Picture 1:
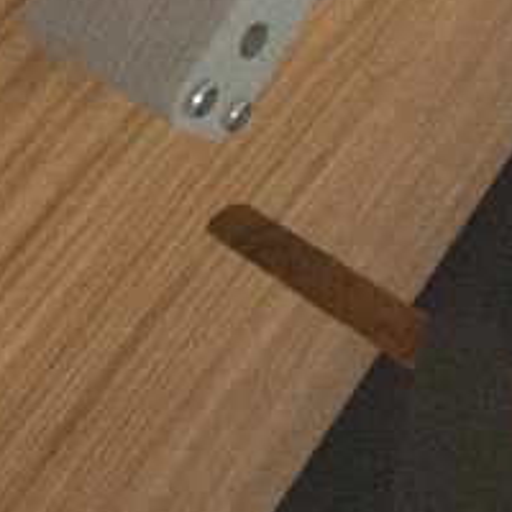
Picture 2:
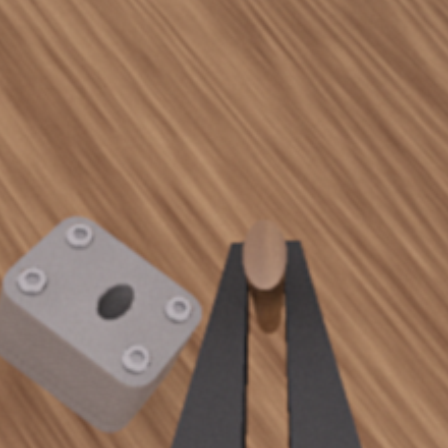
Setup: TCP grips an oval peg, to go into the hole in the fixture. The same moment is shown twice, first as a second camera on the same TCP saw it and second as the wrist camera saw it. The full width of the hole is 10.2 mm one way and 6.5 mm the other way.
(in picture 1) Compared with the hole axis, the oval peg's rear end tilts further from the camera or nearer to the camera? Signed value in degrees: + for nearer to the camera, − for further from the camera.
29
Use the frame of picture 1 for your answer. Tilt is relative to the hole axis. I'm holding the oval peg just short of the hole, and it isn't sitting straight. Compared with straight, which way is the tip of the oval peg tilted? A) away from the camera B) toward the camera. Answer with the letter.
A
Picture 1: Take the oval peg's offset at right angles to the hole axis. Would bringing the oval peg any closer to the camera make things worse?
No
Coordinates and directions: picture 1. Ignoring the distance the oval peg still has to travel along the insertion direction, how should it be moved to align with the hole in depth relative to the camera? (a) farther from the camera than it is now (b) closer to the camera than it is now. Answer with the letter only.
b
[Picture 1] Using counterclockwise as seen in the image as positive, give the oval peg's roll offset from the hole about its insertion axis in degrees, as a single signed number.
37
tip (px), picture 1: [230, 220]
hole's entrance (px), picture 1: [256, 42]
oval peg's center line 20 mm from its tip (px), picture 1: [302, 266]
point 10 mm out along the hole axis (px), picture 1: [309, 74]
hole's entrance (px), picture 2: [116, 300]
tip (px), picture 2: [268, 312]
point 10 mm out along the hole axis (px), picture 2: [126, 278]
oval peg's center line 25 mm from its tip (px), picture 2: [268, 300]
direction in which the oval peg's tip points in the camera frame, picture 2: [-0.09, 0.29, 0.95]
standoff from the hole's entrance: 6 mm
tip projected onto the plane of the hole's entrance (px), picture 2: [260, 324]
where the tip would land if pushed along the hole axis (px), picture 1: [201, 202]
